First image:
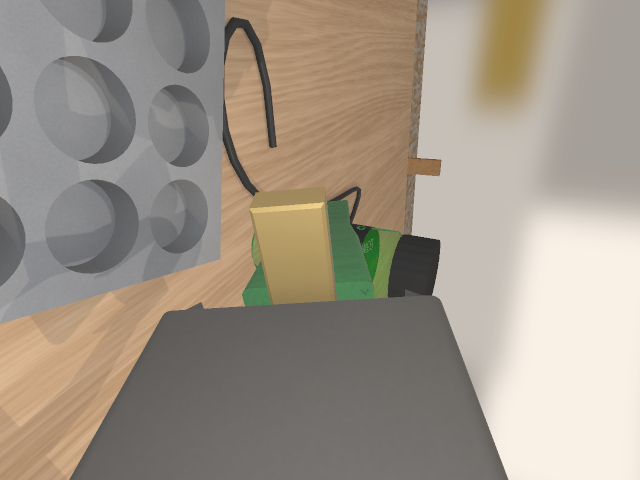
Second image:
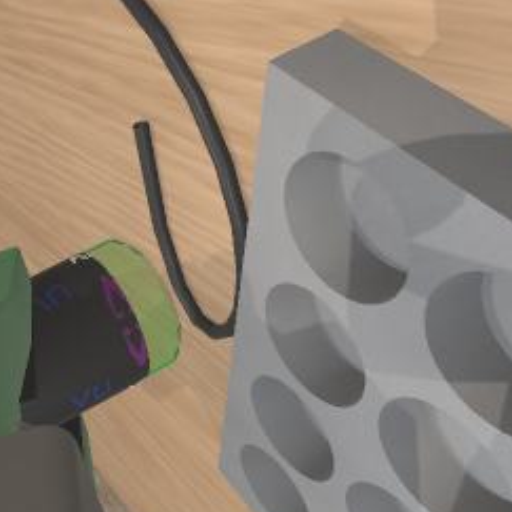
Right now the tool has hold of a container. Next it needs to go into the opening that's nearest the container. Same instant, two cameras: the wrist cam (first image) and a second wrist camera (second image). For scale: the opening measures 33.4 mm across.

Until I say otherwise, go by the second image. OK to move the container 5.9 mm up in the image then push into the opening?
Not yet. That move goes the wrong way. Shift the container 5.9 mm down in the image. Then slide it straight in.
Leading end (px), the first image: (267, 242)
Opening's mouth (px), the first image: (181, 216)
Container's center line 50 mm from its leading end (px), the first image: (384, 266)
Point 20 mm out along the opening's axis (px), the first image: (216, 223)
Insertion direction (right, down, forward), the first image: [-0.90, -0.16, 0.40]
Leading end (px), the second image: (146, 298)
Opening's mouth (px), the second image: (341, 230)
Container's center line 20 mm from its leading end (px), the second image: (54, 345)
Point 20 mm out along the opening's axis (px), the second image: (259, 273)
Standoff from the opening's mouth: 43.5 mm
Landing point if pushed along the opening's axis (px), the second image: (332, 200)
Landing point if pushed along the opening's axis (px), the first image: (188, 227)

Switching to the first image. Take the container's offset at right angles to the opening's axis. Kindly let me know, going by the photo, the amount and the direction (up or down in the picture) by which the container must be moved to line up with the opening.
Up, 4.1 mm
